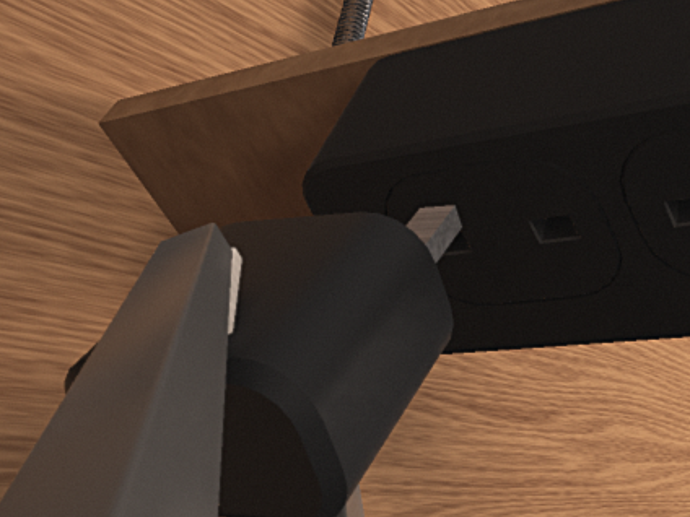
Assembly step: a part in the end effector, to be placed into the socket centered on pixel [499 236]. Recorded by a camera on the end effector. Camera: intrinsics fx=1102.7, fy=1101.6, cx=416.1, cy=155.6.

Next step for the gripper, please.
Tilt the part's back end 8 deg to the right and 9 deg further from the camera, pivoting on its tip. Turn it 4 deg anticlockwise, as seen from its back end. Move the part 19.6 mm to the right and 12.1 mm further from the camera. Then guide it straight in.

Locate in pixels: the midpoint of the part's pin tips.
[383, 220]

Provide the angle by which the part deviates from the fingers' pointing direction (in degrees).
27 deg

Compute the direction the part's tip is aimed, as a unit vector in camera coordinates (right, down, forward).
[0.40, -0.45, 0.80]

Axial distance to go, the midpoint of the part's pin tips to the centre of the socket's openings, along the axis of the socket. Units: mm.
18.7 mm

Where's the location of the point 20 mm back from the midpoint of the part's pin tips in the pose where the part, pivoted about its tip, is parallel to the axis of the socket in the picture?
[339, 308]

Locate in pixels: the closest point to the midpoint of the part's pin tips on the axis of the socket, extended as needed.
[471, 310]
